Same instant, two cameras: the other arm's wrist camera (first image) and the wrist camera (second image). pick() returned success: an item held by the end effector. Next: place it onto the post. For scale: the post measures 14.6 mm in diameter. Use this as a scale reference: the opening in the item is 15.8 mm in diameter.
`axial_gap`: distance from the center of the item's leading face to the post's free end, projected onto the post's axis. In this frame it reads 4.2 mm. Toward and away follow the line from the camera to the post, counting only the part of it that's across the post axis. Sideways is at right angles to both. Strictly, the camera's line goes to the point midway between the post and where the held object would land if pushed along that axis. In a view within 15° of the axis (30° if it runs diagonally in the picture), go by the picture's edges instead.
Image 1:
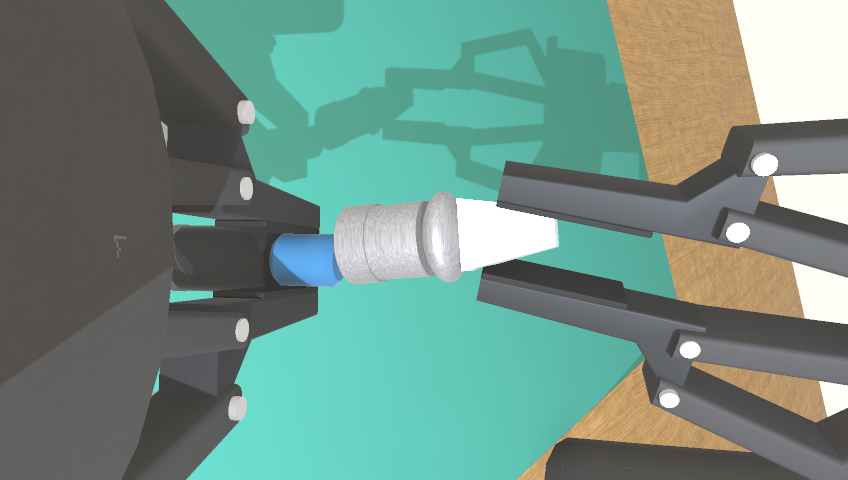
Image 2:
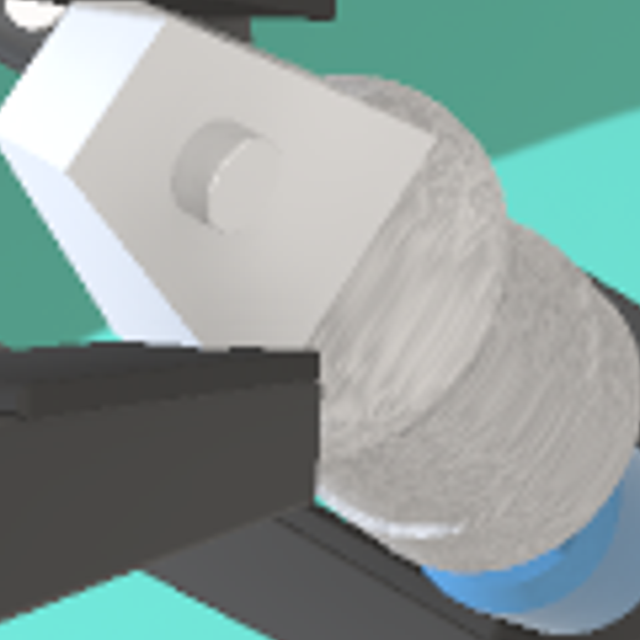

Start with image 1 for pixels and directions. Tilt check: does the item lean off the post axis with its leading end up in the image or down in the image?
Down
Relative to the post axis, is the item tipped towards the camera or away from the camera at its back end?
Towards
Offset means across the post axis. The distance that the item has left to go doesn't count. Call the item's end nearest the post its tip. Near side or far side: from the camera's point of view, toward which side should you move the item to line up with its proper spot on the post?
Far side
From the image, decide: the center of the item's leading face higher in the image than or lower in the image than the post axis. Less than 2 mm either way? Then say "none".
Higher
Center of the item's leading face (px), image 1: x=352, y=245
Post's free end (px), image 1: x=339, y=260
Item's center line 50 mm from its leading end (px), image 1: x=537, y=229
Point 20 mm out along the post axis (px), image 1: x=410, y=261
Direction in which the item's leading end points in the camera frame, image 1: [-0.93, 0.08, 0.35]
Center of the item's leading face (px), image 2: x=490, y=413
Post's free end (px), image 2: x=504, y=497
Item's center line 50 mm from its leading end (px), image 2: x=121, y=108
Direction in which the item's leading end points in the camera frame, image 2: [0.26, 0.41, 0.88]
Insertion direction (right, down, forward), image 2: [0.16, 0.27, 0.95]
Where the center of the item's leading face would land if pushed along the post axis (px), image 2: x=508, y=423
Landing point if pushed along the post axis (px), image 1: x=337, y=245
